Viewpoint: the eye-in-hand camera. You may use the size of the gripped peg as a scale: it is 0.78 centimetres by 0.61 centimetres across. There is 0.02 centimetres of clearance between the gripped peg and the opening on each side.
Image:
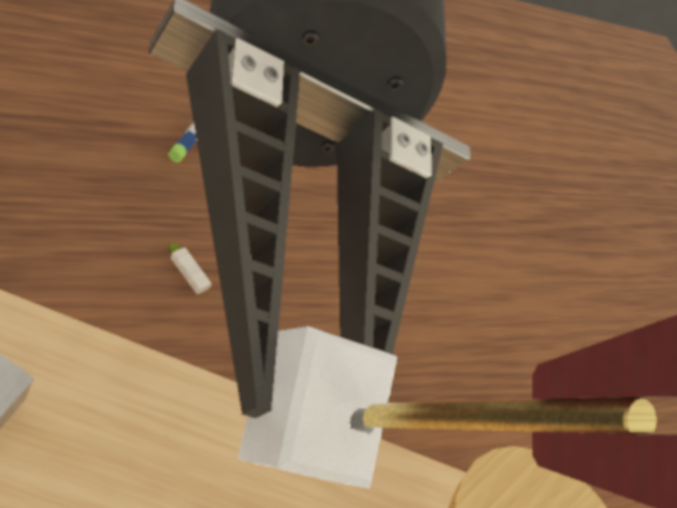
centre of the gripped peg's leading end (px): (374, 418)
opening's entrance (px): (362, 422)
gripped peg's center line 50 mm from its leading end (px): (541, 419)
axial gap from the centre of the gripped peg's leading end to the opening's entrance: 7.0 mm
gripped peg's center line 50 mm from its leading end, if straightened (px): (544, 427)
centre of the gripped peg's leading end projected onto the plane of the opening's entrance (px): (357, 417)
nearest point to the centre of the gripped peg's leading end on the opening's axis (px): (379, 423)
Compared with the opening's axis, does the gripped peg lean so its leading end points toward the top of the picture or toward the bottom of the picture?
down
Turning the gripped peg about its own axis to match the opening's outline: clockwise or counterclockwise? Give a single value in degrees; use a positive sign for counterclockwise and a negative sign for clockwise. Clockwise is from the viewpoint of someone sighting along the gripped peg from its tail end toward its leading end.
-13
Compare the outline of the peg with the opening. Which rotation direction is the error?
Counterclockwise
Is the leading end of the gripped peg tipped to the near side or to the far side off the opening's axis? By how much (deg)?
far side, 1°
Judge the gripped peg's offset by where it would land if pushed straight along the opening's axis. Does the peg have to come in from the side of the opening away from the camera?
No
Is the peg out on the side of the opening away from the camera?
No
